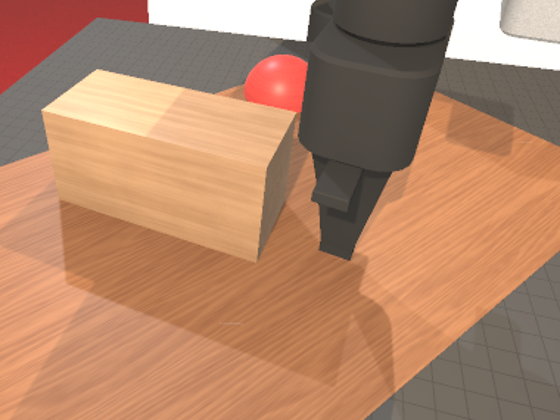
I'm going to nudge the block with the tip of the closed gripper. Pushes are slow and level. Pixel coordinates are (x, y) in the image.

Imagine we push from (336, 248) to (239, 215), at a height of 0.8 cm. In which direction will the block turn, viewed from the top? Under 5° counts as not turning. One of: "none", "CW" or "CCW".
none
